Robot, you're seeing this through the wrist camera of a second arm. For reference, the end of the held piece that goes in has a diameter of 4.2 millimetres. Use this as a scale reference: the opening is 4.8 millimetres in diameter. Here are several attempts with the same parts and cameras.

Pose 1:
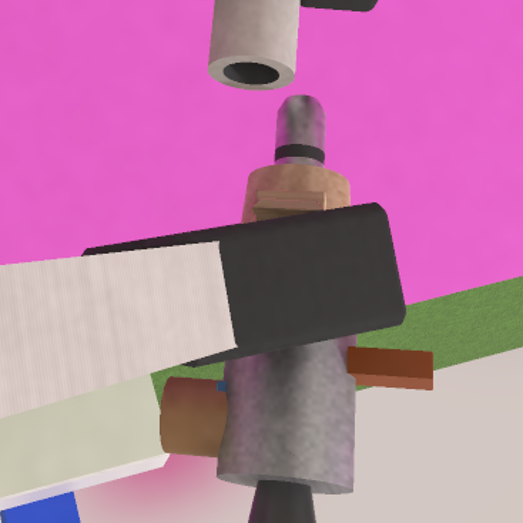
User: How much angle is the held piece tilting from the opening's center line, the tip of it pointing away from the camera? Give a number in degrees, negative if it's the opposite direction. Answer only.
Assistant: 2.0

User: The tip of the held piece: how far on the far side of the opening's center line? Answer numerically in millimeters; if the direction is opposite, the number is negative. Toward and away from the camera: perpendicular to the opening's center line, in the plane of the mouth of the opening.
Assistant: 4.9

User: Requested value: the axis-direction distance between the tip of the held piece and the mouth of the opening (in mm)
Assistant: 0.2 mm

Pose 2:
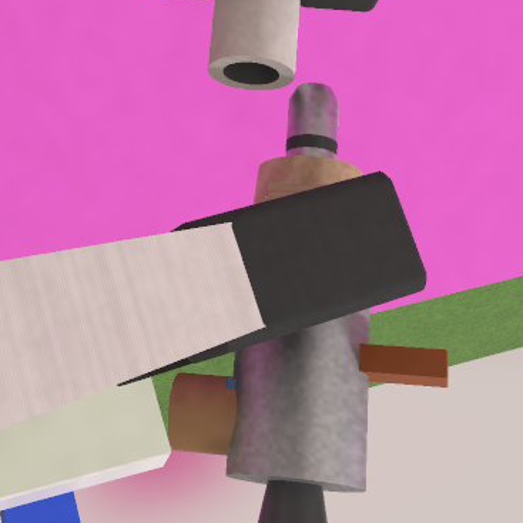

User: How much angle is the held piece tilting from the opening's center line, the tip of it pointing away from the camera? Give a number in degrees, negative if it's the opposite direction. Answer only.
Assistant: -0.2

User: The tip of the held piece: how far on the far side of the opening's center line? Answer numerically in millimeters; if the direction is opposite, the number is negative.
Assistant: 2.0

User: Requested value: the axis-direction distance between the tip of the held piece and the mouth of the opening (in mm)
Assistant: 0.2 mm

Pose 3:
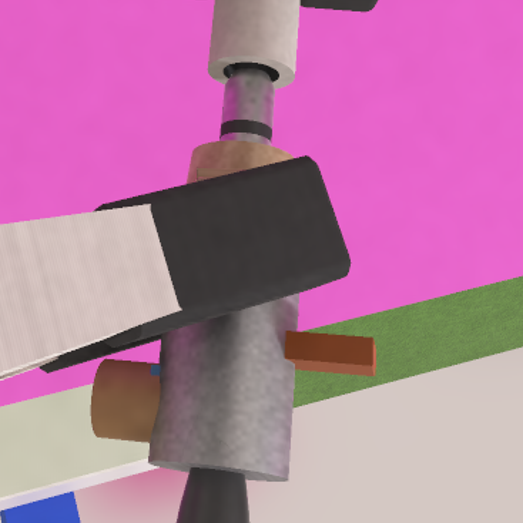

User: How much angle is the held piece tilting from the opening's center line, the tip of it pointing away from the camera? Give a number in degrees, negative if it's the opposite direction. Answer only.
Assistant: 0.0

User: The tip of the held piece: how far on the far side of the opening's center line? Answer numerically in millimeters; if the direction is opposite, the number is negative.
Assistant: 0.0

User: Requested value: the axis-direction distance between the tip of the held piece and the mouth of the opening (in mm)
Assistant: 0.2 mm

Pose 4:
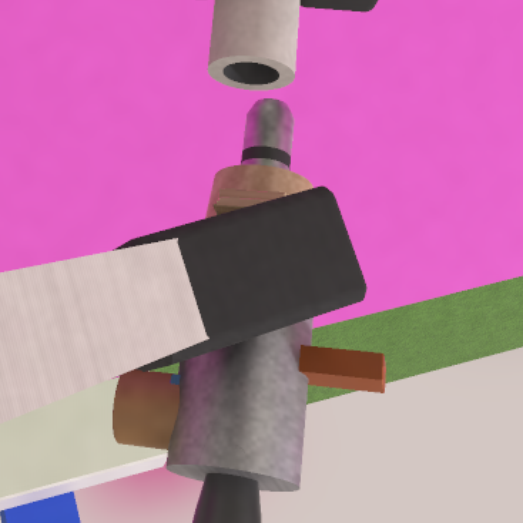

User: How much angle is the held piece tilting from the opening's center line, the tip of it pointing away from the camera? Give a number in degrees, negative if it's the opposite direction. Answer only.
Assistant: 3.3

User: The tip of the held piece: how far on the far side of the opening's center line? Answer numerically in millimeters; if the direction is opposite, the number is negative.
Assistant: 6.3

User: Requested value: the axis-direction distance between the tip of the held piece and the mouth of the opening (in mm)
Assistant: 0.2 mm

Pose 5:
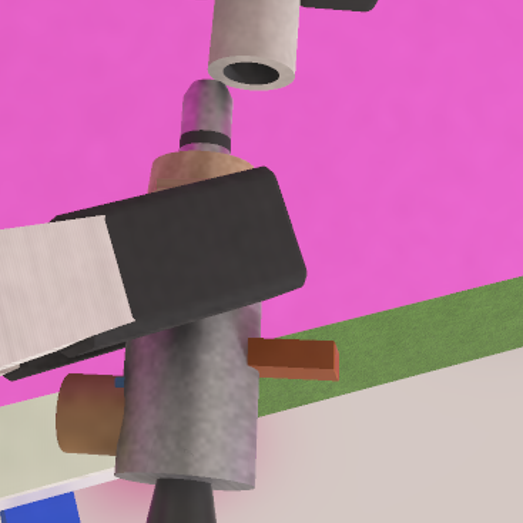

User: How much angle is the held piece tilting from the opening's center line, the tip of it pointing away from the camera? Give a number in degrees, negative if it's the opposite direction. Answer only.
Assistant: 1.6

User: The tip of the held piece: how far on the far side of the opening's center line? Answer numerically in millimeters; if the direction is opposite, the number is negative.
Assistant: 0.9

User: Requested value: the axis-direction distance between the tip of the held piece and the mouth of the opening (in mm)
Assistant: 1.2 mm

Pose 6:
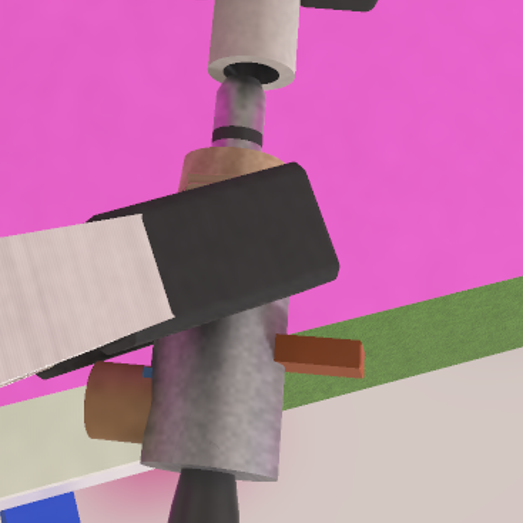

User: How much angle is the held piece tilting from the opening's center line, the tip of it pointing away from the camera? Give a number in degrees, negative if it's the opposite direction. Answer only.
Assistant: 0.0

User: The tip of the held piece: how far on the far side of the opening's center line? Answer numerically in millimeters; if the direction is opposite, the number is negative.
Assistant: 1.6

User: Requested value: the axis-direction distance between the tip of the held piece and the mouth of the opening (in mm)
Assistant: 0.2 mm

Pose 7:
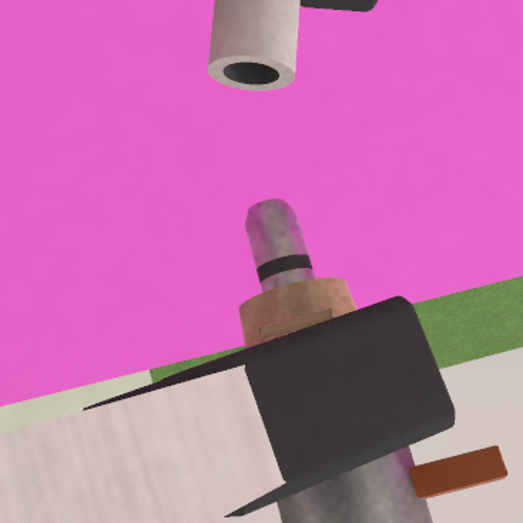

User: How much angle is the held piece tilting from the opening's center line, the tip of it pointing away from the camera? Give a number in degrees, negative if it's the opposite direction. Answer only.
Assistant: 1.3

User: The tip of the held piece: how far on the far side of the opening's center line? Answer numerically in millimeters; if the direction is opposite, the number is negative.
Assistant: 0.2

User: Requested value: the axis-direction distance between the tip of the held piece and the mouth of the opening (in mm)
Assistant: 11.3 mm

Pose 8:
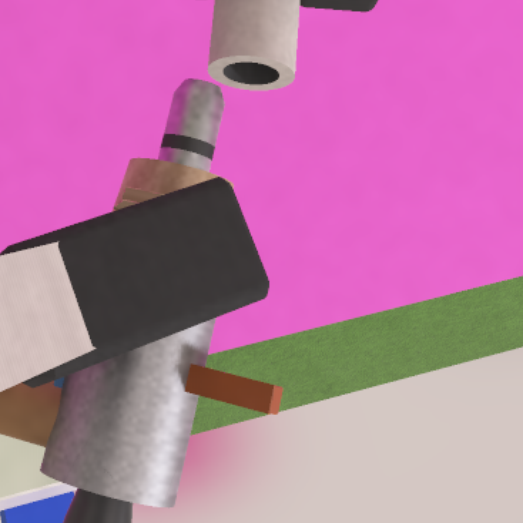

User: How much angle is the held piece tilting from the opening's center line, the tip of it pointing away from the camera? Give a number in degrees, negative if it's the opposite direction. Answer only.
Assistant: -8.7

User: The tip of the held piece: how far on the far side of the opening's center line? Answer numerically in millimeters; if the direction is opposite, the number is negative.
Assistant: -3.1

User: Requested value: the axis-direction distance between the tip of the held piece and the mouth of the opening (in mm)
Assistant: 2.7 mm
